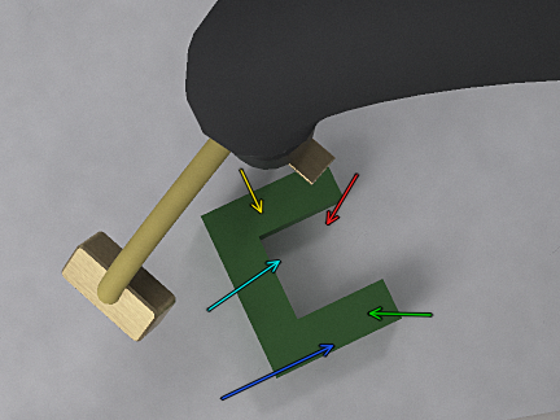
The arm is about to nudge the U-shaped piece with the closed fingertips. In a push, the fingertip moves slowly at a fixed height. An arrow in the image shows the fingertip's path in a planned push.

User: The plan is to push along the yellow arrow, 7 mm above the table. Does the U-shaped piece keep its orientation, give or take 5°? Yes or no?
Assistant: Yes
